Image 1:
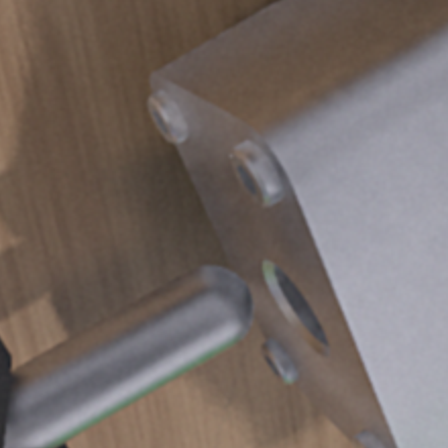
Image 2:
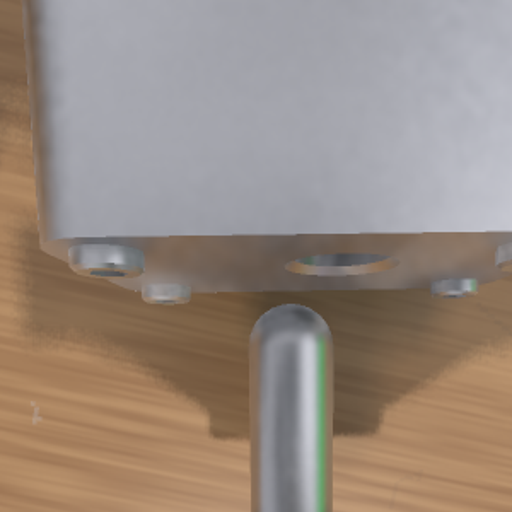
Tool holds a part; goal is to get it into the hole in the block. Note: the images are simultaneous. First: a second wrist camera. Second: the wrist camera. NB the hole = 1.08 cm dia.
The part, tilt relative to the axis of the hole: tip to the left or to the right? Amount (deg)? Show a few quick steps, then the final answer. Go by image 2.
Tip at (291, 304)
20 mm back along its center line: (291, 481)
If it were straight, that would be at (295, 482)
The difference has a component of 4.0 px to the left
At about 8.69 px/mm, that's 4.0 / 8.69 = 0.5 mm
Its tail end leans asin(0.5 / 20) = 1° that way, so its tip points to the right
Final answer: 1° right
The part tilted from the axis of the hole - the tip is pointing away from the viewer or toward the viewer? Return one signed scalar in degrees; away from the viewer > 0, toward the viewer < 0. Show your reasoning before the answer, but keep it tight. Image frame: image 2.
If it were straight, the part would be seen about 84° from end-on
It's seen about 85° from end-on
Its tail end leans 85 - 84 = 1° away from the viewer, so its tip points toward the viewer
Final answer: -1
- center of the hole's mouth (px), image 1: (295, 308)
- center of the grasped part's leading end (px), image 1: (246, 287)
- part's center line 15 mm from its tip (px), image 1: (128, 354)
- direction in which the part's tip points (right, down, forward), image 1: [0.88, -0.47, 0.09]
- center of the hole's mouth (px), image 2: (341, 265)
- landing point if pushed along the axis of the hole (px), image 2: (290, 266)
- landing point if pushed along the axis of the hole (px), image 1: (277, 269)
